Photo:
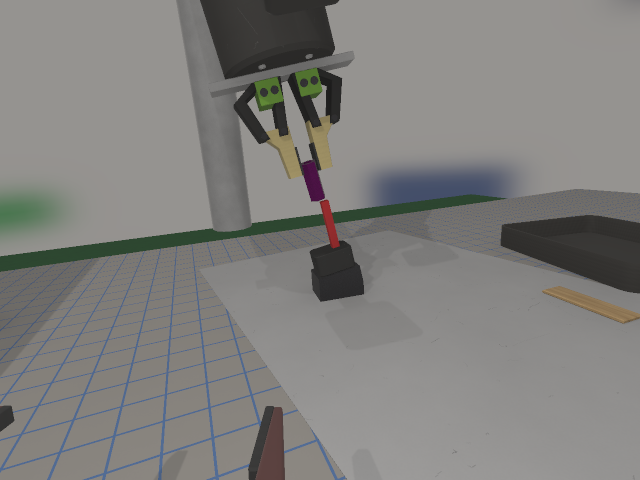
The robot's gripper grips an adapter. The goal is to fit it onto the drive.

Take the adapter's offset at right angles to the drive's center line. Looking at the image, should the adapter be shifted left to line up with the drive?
No
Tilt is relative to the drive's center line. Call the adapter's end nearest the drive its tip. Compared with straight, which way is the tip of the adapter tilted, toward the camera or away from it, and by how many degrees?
Away from the camera, 7°
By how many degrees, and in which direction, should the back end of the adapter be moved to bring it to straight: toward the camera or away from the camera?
7°, away from the camera
